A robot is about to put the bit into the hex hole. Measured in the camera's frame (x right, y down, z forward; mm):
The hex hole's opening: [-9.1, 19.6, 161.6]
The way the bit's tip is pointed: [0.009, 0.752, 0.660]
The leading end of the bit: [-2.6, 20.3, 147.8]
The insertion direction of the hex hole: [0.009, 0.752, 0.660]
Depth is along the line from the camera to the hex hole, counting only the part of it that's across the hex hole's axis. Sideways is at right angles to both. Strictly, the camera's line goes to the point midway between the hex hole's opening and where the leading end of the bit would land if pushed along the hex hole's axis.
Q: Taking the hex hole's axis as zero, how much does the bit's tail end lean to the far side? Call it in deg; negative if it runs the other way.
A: 0
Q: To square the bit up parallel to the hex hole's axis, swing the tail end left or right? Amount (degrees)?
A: 0 deg
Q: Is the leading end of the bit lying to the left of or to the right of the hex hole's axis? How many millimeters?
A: Right, 5.8 mm
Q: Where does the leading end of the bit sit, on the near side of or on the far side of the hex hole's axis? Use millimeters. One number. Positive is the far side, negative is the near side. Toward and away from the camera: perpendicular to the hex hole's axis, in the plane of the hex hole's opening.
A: -11.2
